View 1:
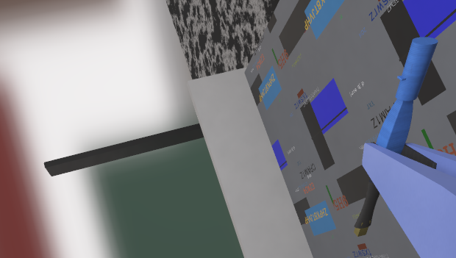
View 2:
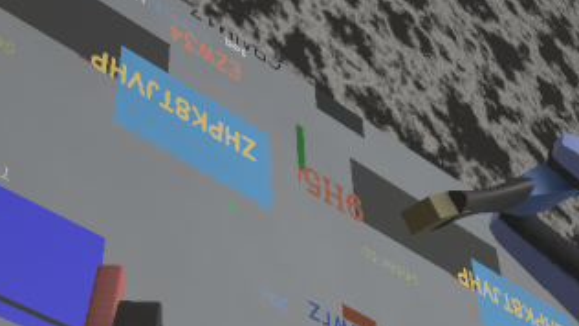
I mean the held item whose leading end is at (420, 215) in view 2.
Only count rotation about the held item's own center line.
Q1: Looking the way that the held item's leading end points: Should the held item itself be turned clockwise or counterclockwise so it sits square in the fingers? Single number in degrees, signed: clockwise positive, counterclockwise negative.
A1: 18
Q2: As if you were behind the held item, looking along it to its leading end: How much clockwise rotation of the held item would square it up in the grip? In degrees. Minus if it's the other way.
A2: 18
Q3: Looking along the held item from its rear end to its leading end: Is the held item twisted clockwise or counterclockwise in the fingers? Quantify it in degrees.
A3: counterclockwise, 18 degrees
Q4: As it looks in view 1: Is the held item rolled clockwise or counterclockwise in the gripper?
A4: counterclockwise
